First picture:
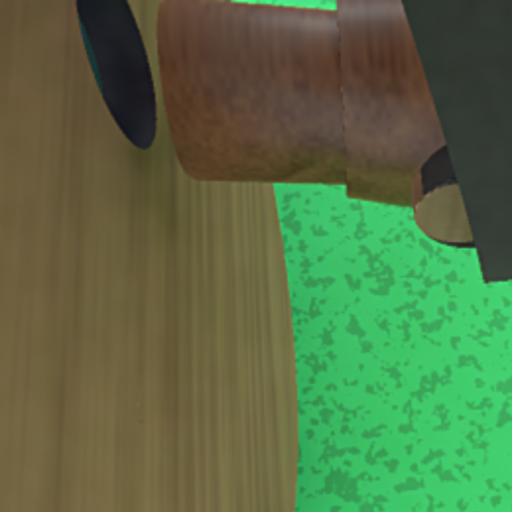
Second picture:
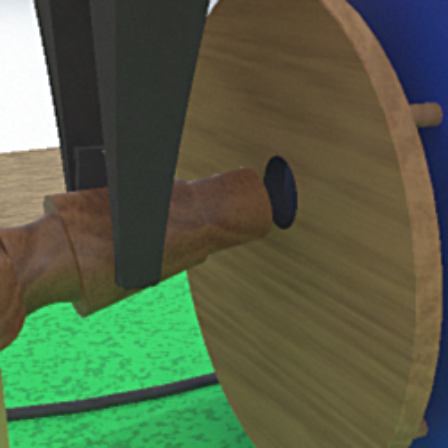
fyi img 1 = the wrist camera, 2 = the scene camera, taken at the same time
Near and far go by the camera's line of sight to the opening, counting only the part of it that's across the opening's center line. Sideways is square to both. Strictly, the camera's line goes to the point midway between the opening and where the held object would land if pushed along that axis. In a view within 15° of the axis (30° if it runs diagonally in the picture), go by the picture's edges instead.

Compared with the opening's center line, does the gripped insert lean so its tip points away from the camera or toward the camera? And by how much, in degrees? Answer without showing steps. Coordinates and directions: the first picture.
toward, 6°

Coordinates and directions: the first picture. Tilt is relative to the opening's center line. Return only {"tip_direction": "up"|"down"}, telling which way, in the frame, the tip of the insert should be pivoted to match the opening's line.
{"tip_direction": "down"}

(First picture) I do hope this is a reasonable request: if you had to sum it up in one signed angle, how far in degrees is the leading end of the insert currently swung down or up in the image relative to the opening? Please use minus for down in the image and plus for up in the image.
+6°

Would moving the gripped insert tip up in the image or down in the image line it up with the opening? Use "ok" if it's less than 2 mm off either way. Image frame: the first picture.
up
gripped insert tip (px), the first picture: (177, 92)
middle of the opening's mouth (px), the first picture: (120, 56)
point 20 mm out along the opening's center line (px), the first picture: (303, 47)
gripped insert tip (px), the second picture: (256, 201)
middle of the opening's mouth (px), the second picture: (279, 192)
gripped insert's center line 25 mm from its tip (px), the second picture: (163, 228)
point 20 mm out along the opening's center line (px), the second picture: (205, 201)
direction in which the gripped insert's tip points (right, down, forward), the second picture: [0.87, -0.28, 0.41]
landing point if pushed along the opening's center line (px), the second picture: (274, 199)
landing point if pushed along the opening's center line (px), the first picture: (130, 95)
